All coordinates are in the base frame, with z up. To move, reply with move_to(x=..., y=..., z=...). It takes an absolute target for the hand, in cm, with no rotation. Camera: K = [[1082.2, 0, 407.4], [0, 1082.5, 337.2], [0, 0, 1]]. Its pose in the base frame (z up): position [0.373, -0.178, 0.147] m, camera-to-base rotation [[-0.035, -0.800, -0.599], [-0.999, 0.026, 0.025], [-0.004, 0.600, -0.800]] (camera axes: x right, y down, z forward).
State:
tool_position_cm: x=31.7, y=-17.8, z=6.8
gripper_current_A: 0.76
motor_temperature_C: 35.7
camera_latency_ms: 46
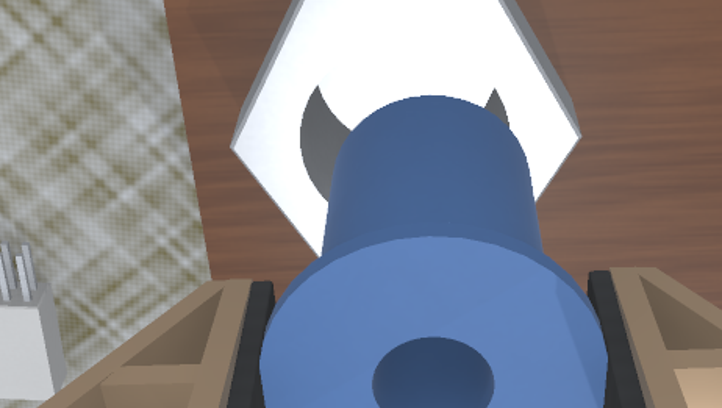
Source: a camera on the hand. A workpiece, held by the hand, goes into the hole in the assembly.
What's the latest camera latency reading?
46 ms
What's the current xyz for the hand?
x=31.7, y=-17.8, z=6.8
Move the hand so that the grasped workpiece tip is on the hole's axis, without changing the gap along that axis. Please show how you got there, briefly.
Now at x=31.7, y=-17.8, z=6.8
Move by x=0.2, y=0.3, z=0.0
x: 31.7 + 0.2 = 31.9
y: -17.8 + 0.3 = -17.5
z: 6.8 + 0.0 = 6.8
Answer: move_to(x=31.9, y=-17.5, z=6.8)
